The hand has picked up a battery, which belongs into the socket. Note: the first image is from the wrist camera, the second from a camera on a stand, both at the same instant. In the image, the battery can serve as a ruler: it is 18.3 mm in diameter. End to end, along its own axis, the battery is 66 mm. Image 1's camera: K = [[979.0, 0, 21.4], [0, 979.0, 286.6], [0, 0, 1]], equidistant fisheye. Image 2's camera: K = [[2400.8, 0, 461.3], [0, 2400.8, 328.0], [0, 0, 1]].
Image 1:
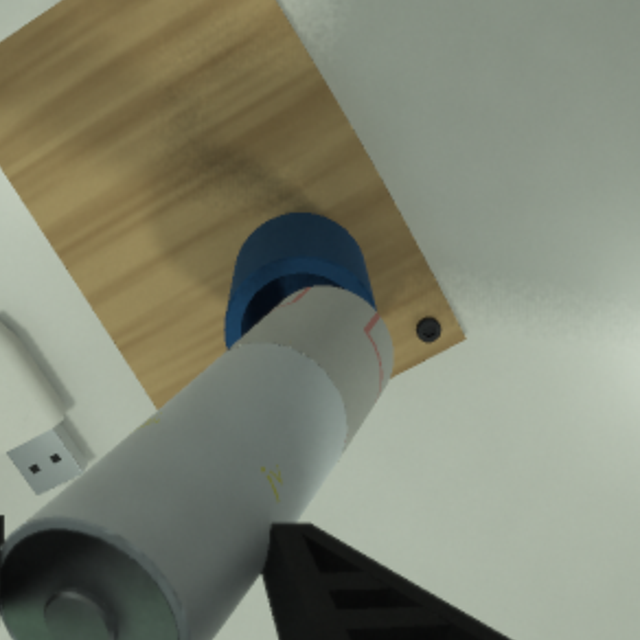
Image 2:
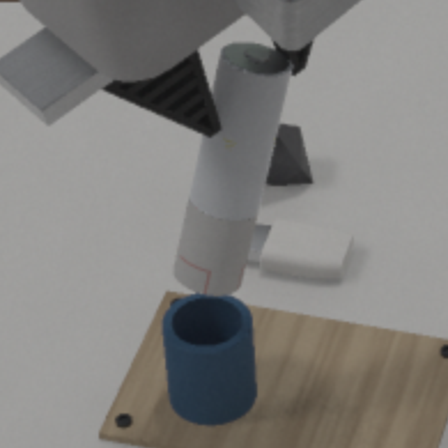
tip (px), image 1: (328, 351)
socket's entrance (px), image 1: (301, 332)
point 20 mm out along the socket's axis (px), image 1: (302, 383)
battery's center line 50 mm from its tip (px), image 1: (167, 532)
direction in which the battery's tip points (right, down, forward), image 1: [0.55, -0.27, 0.79]
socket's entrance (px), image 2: (207, 321)
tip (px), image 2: (207, 278)
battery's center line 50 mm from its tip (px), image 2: (244, 110)
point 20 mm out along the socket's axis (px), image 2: (202, 266)
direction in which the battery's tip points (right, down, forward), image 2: [-0.24, 0.83, 0.50]
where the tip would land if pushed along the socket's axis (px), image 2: (211, 337)
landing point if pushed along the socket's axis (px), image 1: (323, 298)
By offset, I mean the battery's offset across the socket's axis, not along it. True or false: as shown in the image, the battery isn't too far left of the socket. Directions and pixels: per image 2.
True
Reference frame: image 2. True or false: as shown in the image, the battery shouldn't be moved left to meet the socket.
False
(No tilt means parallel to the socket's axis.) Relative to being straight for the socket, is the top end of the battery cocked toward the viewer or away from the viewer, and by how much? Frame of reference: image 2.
Away from the viewer, 11°
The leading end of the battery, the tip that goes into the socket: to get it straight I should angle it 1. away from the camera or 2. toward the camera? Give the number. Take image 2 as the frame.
1
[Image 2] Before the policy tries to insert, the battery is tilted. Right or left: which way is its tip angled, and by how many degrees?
Left, 15 degrees
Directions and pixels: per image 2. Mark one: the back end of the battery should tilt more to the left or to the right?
left
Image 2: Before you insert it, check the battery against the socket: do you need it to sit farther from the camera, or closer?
Farther
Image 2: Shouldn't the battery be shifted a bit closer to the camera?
No
